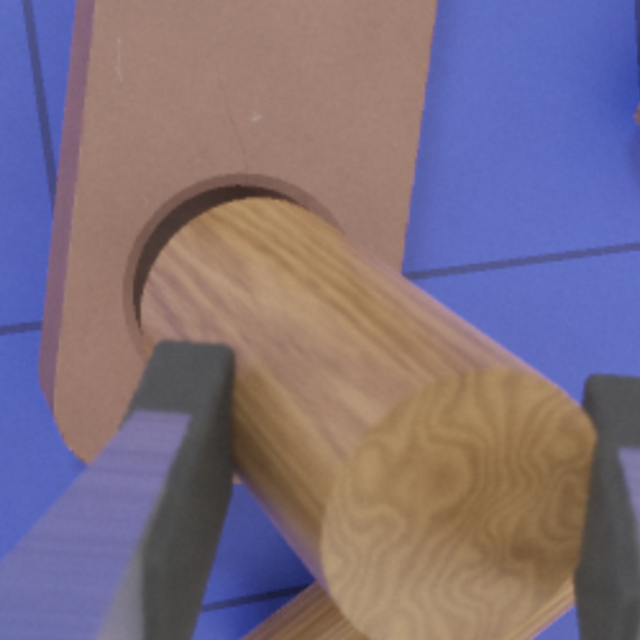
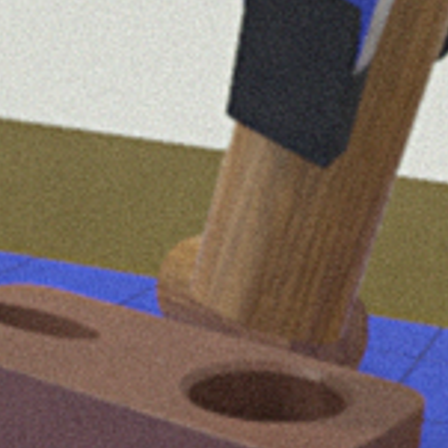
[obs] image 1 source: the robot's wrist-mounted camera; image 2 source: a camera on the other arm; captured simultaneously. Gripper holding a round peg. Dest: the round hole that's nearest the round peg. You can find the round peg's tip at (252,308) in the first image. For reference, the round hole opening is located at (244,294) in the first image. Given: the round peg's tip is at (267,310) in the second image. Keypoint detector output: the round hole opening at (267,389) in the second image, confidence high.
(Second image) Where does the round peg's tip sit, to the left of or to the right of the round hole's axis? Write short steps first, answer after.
Tip at (267,310), round hole at (267,389)
Gap along the axis ≈ 15.9 mm
Pushed straight in, it lands at (262,393)
Its miss has a component of 4.8 px left
Scale that way ≈ 5.3 px/mm
Offset = 4.8 / 5.3 = 0.9 mm
Answer: left

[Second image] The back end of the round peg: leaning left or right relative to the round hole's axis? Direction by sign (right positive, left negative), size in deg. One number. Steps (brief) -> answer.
Tip at (267,310)
20 mm back along its center line: (300,203)
If it were straight, that would be at (273,197)
The difference has a component of 27.1 px right
At about 5.78 px/mm, that's 27.1 / 5.78 = 4.7 mm
Its back end leans asin(4.7 / 20) = 14° that way, so its tip points left
Answer: +14

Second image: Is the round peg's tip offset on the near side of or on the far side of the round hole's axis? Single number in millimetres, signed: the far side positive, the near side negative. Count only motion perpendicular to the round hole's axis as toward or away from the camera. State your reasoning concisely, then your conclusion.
The second image: tip at (267,310), round hole at (267,389)
The first image: tip at (252,308), round hole at (244,294)
Let g be the gap along the axis, d the offset away from the second image's camera, and s the offset to the right in the second image
s ≈ -0.9 mm
In the second image it looks 14.2 mm out along the axis: 0.94 g + 0.35 d = 14.2
In the first image it looks 1.2 mm across the axis (down is positive): -0.8 d + 0.6 s = 1.2
Solving: g = 15.9 mm, d = -2.2 mm
Answer: -2.2

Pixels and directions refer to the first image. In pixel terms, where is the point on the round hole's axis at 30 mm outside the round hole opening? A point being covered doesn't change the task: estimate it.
(295,321)

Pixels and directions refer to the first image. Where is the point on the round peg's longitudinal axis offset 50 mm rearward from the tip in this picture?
(415,464)

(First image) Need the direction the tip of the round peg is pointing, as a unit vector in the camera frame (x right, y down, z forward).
[-0.43, -0.36, 0.83]

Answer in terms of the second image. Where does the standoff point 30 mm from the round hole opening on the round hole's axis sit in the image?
(276,230)

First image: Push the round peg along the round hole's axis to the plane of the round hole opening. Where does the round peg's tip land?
(228,295)

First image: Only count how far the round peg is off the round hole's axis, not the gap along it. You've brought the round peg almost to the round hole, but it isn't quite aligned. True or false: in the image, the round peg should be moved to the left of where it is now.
False

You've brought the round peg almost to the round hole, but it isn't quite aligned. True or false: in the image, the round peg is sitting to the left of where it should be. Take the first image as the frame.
True
